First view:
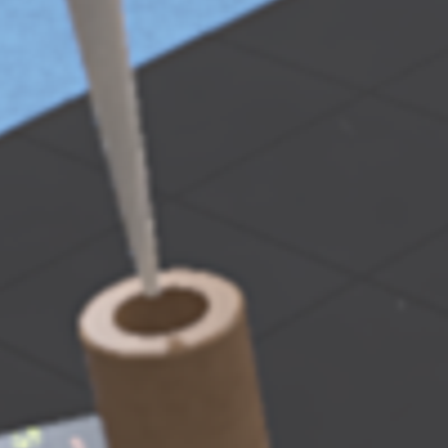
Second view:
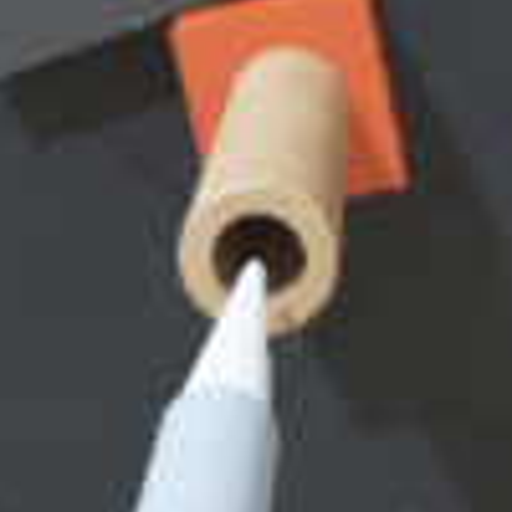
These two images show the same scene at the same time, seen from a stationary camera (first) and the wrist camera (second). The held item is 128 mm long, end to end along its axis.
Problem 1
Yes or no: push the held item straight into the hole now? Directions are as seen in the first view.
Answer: Yes. It's lined up and straight, so guide it straight in.
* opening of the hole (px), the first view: (160, 311)
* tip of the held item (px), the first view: (151, 291)
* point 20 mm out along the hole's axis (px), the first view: (119, 101)
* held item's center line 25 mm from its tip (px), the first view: (98, 22)
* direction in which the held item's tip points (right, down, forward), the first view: [0.10, 0.82, 0.57]
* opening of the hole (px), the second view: (258, 260)
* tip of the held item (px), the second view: (254, 271)
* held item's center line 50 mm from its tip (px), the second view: (221, 431)
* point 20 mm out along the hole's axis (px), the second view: (247, 313)
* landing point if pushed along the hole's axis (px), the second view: (255, 266)
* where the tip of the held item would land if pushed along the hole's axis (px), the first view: (156, 314)
